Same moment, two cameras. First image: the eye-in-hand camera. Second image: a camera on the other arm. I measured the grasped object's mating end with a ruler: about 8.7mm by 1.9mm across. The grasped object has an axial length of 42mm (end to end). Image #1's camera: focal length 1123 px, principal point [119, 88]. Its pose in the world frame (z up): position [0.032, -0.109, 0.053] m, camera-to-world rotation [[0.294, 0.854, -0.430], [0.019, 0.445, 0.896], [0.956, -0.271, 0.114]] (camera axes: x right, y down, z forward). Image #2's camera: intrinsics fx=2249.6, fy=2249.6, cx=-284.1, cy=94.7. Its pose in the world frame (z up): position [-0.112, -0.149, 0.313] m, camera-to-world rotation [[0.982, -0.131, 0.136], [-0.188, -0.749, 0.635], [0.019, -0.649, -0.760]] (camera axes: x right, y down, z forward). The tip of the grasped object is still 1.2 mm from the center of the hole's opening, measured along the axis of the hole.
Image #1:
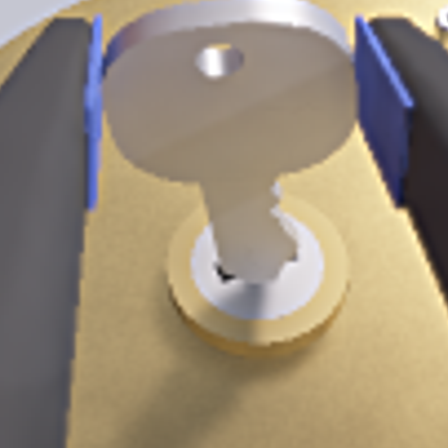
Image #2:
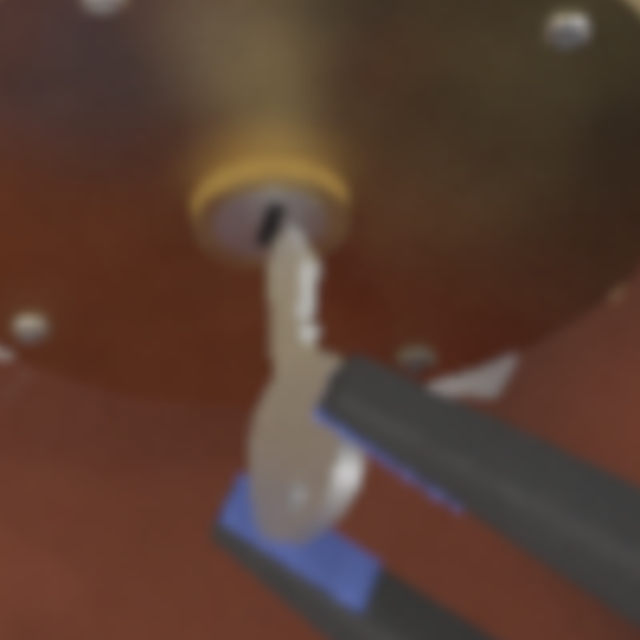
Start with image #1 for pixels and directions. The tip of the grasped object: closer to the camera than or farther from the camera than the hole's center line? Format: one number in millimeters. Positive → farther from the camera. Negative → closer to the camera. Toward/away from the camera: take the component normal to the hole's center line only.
-2.4
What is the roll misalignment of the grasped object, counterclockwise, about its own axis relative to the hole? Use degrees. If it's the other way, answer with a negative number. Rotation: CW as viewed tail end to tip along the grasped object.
-16.7
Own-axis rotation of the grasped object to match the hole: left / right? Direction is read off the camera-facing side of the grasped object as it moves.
Right
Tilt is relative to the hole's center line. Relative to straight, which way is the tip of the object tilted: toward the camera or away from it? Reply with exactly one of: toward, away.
away
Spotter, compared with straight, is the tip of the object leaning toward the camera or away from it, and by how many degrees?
Away from the camera, 1.8°
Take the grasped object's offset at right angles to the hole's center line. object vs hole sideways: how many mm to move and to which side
0.8 mm, left
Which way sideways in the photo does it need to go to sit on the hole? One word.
left
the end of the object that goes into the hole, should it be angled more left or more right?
left
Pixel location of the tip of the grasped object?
[263, 274]
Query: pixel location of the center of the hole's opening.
[256, 262]
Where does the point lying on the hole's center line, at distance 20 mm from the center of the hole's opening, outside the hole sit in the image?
[255, 152]
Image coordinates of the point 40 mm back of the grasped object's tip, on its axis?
[216, 31]
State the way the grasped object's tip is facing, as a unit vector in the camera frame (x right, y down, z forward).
[0.19, 0.63, 0.75]
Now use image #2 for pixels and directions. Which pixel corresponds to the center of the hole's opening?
[270, 224]
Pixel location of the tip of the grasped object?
[290, 233]
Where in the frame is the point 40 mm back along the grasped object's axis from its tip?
[307, 513]
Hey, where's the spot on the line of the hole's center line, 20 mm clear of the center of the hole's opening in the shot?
[282, 349]
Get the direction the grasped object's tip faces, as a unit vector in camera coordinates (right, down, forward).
[0.09, -0.82, 0.57]
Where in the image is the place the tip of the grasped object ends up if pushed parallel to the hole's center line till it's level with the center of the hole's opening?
[289, 226]
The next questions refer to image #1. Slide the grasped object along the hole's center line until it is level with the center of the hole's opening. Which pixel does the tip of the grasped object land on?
[263, 280]
